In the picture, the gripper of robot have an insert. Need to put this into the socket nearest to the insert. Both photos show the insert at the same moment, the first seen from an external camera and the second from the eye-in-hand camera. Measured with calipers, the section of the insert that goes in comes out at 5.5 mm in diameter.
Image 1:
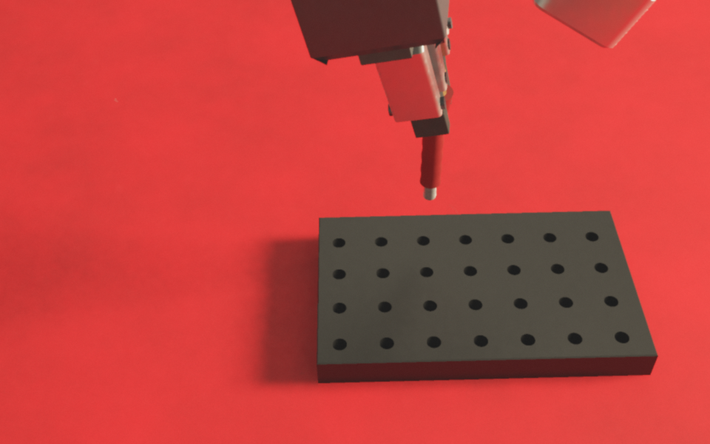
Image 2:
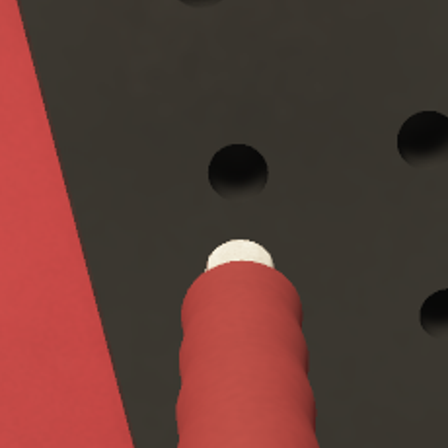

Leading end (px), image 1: (429, 196)
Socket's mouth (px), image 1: (423, 240)
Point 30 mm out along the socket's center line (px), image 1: (426, 193)
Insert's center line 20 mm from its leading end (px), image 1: (431, 161)
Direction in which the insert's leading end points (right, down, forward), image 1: [0.02, 0.70, 0.71]
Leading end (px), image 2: (240, 270)
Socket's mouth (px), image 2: (238, 173)
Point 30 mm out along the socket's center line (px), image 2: (244, 295)
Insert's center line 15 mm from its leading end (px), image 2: (243, 353)
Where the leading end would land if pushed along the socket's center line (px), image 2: (235, 159)
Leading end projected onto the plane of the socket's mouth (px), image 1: (426, 240)
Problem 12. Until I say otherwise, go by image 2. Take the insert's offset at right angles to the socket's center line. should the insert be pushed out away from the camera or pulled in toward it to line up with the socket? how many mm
pushed out away from the camera, 1.4 mm
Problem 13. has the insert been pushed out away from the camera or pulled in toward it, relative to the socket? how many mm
pulled in toward the camera, 1.4 mm
